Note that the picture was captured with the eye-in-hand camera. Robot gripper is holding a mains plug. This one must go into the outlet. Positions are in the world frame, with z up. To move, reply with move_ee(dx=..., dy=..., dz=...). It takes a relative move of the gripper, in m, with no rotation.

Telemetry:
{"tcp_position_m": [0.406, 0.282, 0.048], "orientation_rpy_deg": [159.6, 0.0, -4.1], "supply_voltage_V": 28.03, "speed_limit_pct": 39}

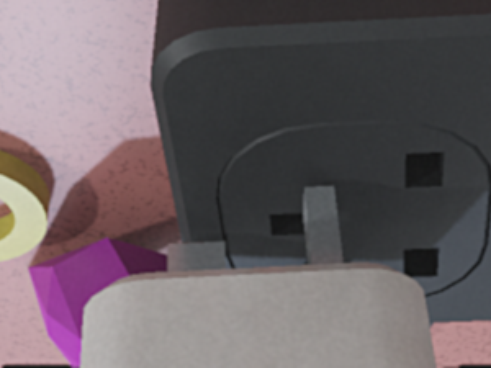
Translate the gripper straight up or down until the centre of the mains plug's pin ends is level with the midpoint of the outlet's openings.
move_ee(dx=0.000, dy=0.000, dz=-0.001)
